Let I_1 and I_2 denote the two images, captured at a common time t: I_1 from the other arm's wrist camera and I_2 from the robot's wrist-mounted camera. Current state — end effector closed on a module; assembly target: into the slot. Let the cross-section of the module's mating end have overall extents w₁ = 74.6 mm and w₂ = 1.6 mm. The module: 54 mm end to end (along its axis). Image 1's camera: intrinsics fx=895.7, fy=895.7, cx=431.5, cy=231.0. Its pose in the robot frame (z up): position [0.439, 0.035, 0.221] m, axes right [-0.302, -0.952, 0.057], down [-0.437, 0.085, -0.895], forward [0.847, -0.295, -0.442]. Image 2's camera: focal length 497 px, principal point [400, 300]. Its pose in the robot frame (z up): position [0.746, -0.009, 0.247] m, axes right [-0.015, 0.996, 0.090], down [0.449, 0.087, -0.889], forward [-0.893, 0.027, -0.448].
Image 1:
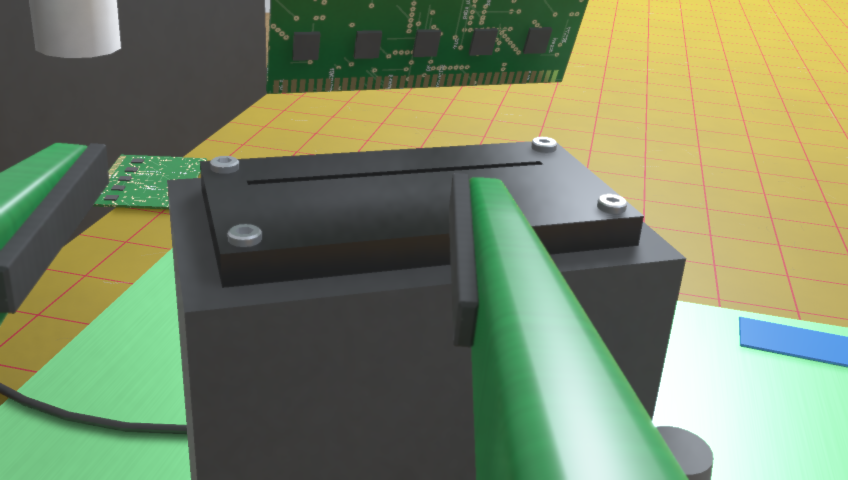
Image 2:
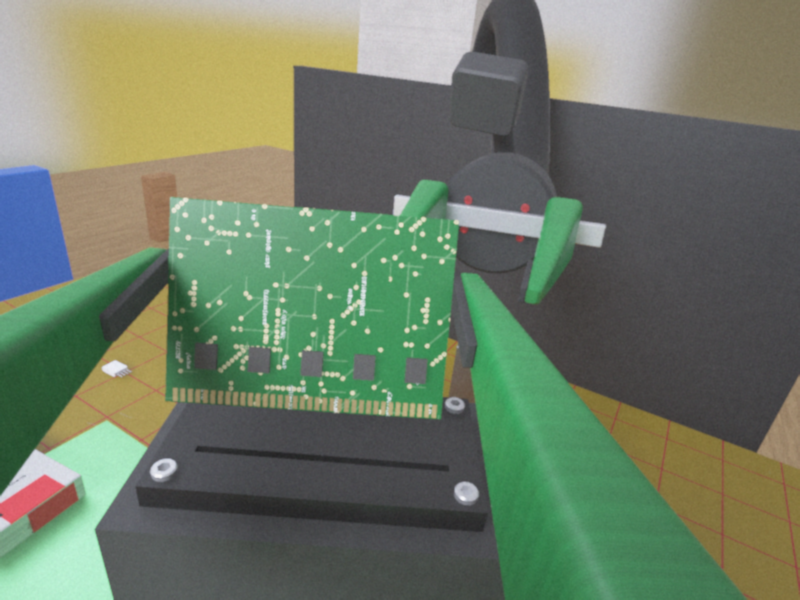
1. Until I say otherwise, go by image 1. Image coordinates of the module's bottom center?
[421, 86]
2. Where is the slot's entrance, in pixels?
[401, 172]
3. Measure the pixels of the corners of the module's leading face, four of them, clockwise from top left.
[272, 90], [553, 79], [556, 83], [274, 94]
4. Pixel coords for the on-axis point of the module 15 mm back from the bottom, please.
[431, 33]
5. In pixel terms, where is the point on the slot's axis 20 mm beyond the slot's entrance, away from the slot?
[405, 94]
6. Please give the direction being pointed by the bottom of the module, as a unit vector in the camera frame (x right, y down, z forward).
[-0.17, 0.69, 0.70]
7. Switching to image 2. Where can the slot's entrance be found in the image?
[323, 458]
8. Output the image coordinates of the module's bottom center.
[304, 409]
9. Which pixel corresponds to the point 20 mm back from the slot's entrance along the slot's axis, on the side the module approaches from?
[324, 405]
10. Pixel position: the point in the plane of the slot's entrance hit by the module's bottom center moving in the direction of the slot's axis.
[304, 465]
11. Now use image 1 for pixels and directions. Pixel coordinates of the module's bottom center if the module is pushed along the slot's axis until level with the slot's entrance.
[417, 165]
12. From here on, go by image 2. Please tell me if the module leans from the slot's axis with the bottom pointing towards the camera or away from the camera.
towards
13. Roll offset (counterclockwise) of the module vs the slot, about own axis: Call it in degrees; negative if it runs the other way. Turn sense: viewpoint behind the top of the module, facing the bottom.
1.0
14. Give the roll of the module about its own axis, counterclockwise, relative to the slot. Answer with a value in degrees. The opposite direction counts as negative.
1.0
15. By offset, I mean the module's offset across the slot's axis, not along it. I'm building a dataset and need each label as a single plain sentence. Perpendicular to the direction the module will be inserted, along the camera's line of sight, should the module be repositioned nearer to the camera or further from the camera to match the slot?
It should be repositioned further from the camera.
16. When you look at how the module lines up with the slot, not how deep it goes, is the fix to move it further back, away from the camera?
Yes
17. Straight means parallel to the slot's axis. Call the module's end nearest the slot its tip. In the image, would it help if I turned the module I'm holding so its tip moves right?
Yes
